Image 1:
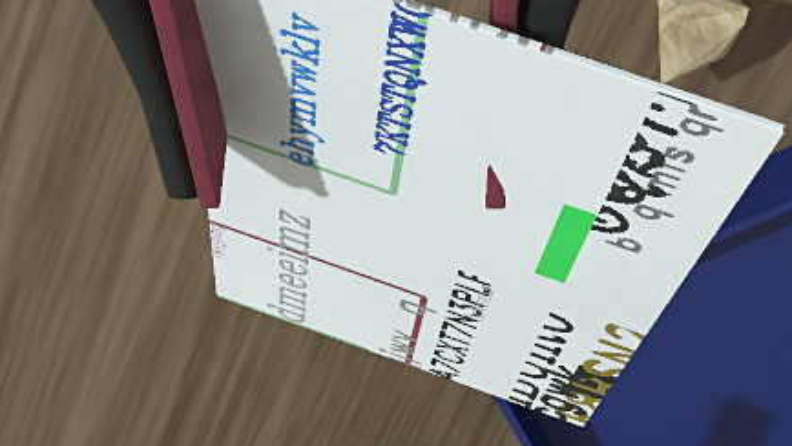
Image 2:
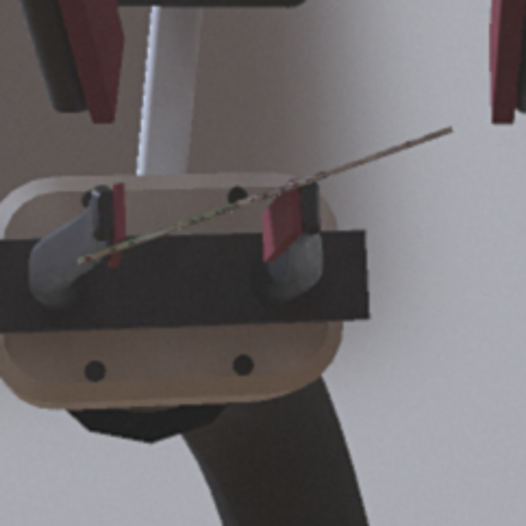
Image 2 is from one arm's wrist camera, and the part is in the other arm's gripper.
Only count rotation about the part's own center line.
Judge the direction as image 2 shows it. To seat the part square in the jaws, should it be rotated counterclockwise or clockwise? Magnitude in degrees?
18 deg clockwise

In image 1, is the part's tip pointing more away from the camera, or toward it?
away
